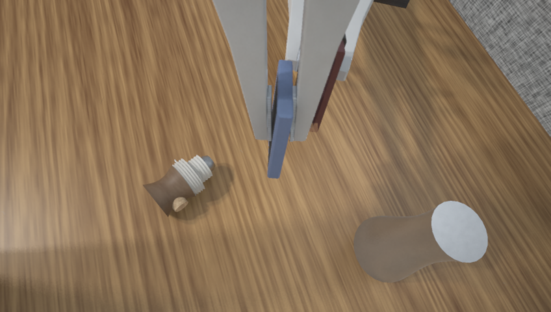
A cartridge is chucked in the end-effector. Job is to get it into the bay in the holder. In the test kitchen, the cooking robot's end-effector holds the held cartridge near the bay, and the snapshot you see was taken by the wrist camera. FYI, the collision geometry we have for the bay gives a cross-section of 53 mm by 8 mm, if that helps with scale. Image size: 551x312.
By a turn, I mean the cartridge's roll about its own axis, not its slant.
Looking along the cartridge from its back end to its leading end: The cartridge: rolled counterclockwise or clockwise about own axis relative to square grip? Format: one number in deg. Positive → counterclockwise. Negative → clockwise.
-5.8

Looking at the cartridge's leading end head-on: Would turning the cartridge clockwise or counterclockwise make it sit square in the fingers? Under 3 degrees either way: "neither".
Clockwise

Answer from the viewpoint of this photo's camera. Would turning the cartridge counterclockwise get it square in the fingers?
Yes
